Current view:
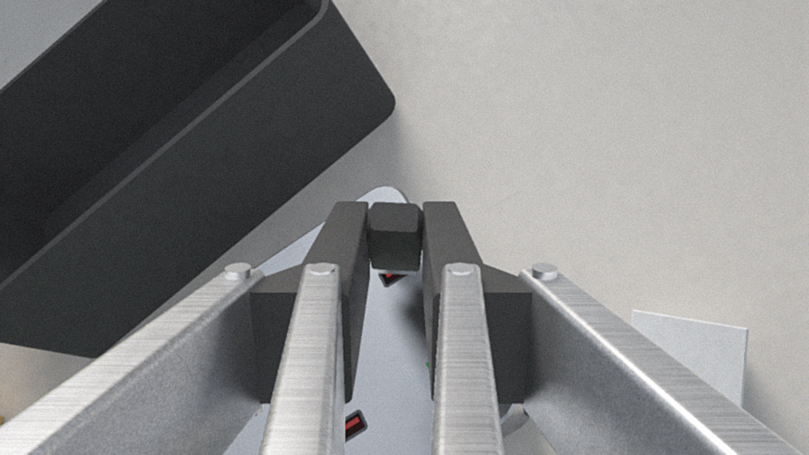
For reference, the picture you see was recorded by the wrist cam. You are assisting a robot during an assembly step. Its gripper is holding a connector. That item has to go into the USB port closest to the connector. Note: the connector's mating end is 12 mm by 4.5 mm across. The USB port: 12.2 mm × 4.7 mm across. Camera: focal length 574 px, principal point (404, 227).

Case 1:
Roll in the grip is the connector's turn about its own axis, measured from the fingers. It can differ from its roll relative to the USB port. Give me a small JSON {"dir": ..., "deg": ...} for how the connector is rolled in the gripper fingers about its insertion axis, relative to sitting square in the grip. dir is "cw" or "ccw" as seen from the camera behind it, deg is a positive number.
{"dir": "cw", "deg": 3}
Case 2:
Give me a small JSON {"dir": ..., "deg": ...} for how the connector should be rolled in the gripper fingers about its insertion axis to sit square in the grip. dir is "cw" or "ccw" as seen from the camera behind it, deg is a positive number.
{"dir": "ccw", "deg": 3}
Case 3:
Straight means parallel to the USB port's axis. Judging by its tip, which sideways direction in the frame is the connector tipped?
Left
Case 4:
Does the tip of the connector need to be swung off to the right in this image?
Yes.
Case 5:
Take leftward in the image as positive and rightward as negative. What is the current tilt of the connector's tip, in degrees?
20°
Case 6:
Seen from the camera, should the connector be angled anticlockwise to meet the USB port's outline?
Yes
